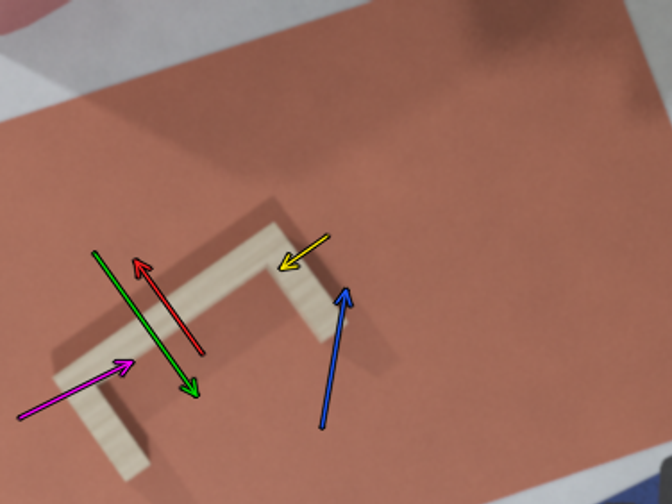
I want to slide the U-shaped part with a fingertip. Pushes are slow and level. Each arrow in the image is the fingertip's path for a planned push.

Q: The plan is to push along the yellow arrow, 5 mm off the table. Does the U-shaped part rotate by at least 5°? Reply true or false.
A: false
